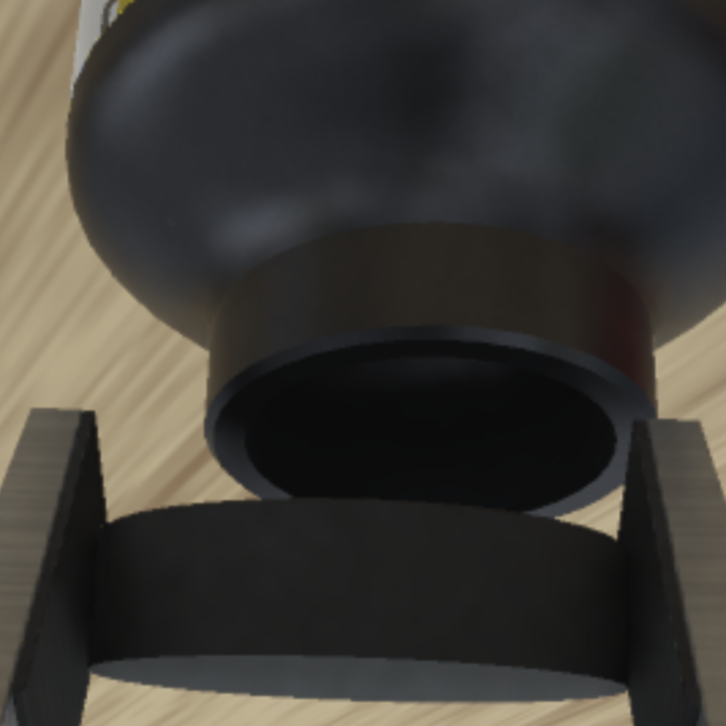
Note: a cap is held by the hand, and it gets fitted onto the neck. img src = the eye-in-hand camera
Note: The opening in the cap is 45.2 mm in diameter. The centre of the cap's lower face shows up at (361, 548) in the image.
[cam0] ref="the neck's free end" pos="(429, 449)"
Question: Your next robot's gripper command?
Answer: Swing the cap's rear end 14° to the near side, pivoting on its leading end. Shift the cap 6.4 mm right. Then slide it straight on.

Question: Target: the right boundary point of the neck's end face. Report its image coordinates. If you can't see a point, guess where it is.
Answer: (647, 452)

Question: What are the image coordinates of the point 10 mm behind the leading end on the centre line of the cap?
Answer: (357, 653)

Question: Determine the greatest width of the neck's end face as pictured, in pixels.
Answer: 436

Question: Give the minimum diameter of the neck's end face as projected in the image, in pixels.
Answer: 195

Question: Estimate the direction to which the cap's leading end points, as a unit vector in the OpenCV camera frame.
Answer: [0.04, -0.98, 0.20]

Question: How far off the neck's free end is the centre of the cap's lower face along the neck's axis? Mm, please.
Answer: 10.8 mm

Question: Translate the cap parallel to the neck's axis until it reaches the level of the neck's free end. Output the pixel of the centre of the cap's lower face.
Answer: (363, 446)

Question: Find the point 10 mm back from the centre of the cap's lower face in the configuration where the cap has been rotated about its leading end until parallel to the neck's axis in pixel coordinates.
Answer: (359, 647)

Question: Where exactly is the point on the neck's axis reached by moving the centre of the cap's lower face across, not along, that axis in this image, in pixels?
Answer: (428, 551)
